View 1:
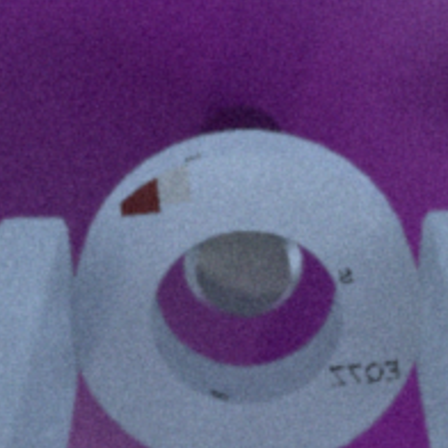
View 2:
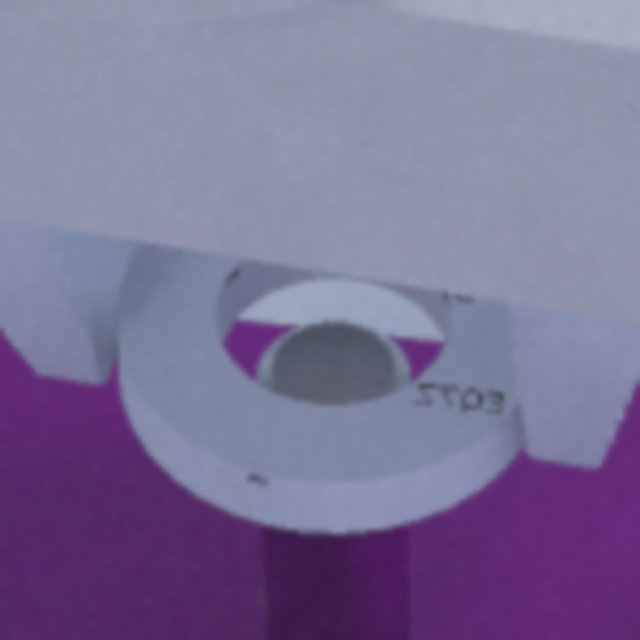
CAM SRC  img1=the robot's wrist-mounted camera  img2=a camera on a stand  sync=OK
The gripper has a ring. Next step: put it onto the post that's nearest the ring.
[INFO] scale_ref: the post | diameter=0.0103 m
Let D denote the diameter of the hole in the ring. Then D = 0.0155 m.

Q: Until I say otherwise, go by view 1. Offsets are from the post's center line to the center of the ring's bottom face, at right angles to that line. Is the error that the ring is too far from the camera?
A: Yes
